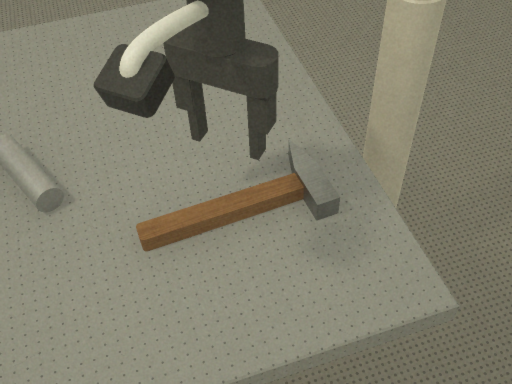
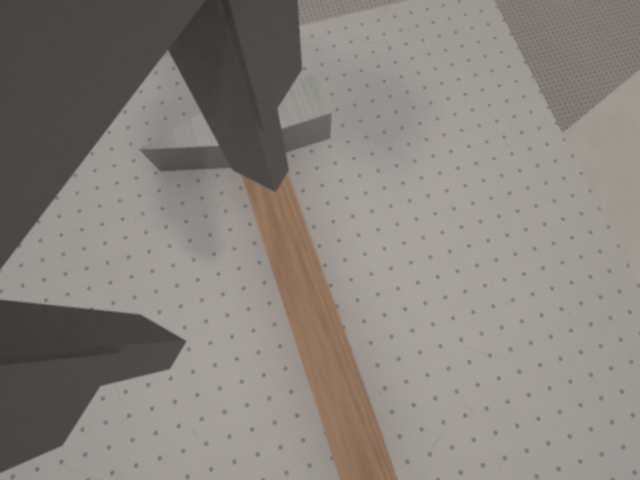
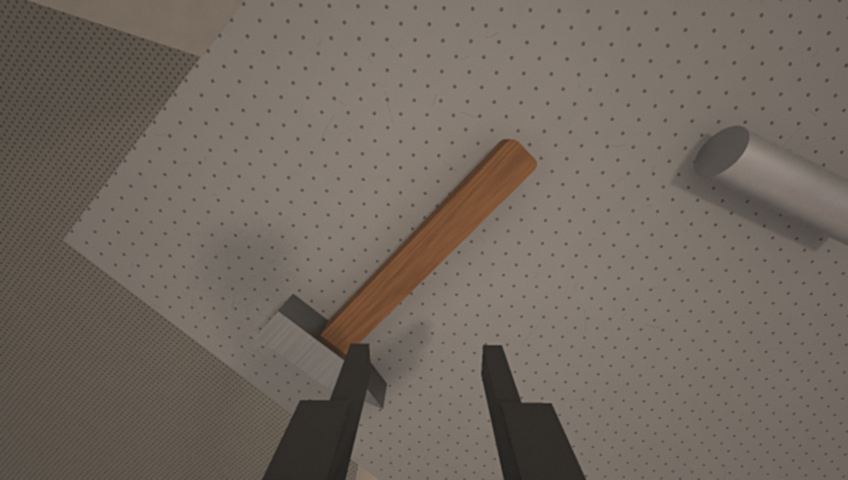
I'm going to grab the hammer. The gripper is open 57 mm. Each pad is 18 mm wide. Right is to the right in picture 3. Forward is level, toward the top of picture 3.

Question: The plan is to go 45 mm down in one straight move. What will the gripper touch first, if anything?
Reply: Nothing
